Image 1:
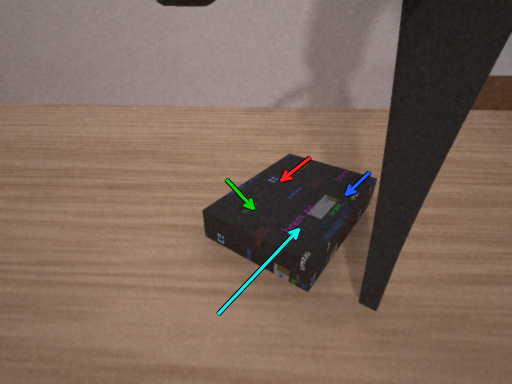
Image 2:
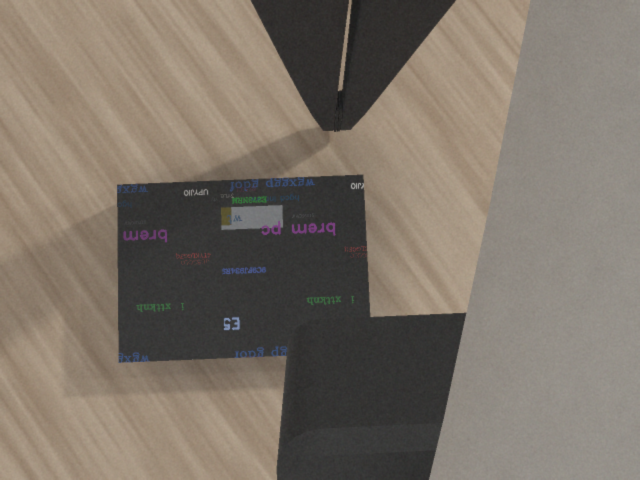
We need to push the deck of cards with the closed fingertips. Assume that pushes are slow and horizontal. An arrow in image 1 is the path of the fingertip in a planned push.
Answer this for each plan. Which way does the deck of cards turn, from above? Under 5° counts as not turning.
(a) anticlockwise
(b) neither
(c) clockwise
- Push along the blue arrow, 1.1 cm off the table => c
